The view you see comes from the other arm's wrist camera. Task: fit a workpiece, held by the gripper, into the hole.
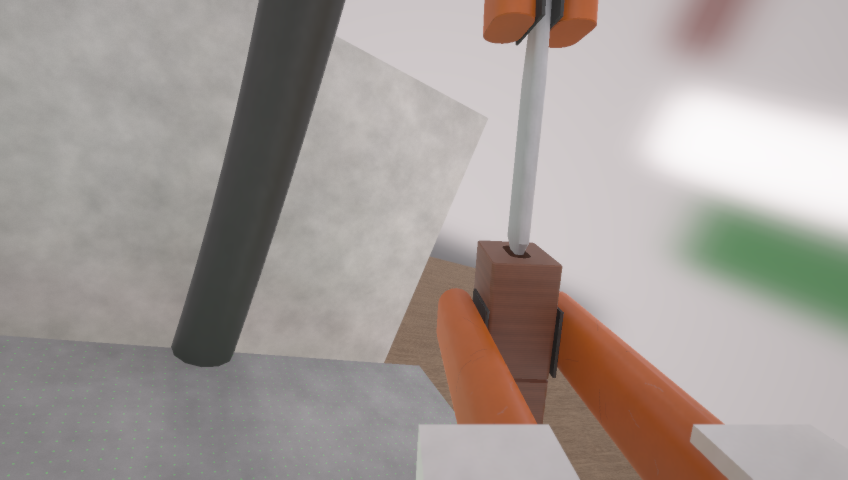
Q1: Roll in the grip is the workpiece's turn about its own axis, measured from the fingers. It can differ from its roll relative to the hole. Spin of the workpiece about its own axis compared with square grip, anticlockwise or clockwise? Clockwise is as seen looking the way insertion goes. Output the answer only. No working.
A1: clockwise
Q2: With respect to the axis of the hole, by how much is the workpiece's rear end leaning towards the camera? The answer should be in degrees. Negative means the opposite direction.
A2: 0
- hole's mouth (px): [516, 251]
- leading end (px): [516, 251]
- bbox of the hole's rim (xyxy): [502, 245, 531, 258]
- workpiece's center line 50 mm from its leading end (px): [533, 86]
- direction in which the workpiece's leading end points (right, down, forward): [-0.05, 0.98, 0.21]
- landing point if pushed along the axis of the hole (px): [516, 252]
